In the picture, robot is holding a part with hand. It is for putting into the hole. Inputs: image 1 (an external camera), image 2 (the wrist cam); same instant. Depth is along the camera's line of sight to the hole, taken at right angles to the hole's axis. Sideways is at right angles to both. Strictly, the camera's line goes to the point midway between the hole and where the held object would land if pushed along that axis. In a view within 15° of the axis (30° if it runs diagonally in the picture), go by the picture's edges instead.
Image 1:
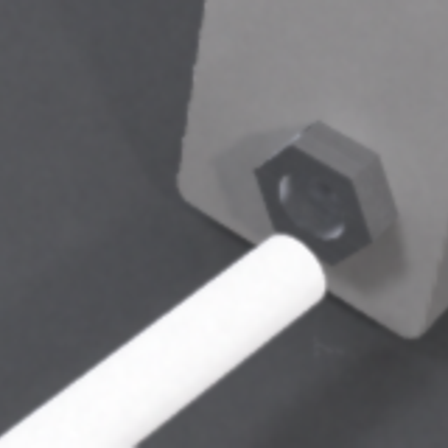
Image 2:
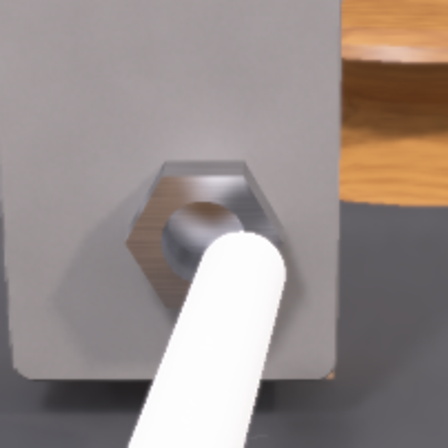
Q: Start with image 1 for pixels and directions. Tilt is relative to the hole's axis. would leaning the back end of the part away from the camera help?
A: no
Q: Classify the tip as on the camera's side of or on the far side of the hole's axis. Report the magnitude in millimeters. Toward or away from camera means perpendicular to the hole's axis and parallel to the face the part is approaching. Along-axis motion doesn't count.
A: Camera's side, 2.3 mm
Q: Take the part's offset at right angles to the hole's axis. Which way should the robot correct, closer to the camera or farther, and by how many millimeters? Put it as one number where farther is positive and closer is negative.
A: +2.3 mm
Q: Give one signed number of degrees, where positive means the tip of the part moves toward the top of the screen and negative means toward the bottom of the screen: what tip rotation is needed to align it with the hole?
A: 4
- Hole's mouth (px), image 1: [311, 205]
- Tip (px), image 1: [293, 269]
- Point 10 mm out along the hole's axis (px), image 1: [275, 238]
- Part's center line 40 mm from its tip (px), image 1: [111, 408]
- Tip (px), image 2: [242, 273]
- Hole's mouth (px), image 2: [203, 243]
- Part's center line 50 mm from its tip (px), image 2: [195, 422]
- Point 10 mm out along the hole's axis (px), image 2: [201, 266]
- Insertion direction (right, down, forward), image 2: [0.00, -0.44, 0.90]
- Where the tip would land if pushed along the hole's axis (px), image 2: [244, 242]
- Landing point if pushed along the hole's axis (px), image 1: [342, 223]
